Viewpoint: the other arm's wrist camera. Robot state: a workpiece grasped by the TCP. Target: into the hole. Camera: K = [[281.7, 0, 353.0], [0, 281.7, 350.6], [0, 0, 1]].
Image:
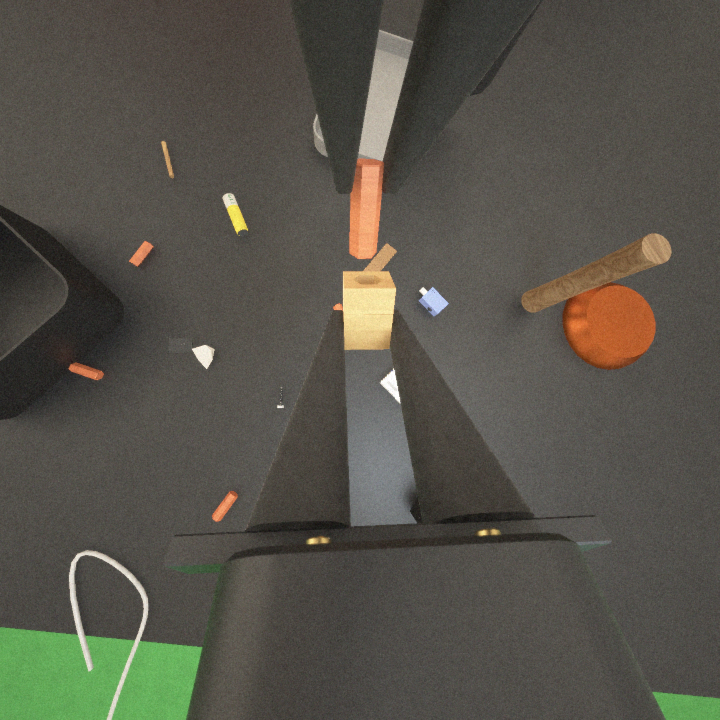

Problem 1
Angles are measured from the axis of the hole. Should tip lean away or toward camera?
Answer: toward
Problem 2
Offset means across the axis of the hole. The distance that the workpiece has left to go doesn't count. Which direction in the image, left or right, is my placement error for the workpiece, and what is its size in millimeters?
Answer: Left, 3 mm
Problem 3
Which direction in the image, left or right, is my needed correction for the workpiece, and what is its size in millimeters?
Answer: Right, 3 mm
